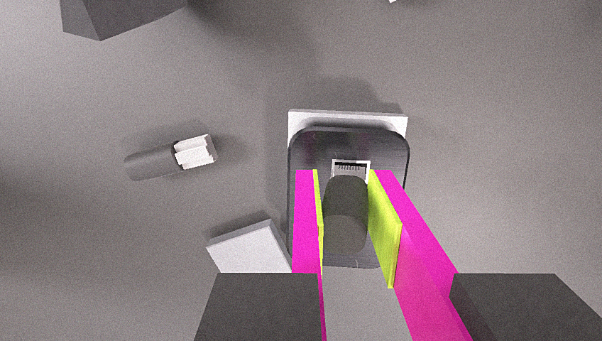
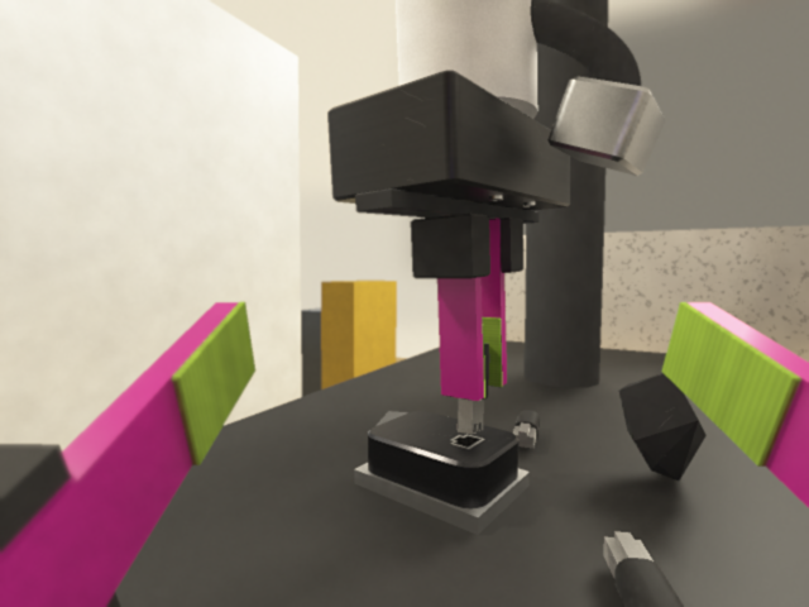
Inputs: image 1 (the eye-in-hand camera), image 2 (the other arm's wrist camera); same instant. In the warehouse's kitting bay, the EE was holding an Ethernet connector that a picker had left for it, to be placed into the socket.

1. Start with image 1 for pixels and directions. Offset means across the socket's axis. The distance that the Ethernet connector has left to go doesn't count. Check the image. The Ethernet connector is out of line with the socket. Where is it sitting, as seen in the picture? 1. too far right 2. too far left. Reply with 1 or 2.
2

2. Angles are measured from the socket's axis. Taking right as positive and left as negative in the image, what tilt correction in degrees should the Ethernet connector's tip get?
-7.2°

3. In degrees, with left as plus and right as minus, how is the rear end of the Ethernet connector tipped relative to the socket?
+7.2°

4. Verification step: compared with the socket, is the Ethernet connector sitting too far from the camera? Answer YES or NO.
NO
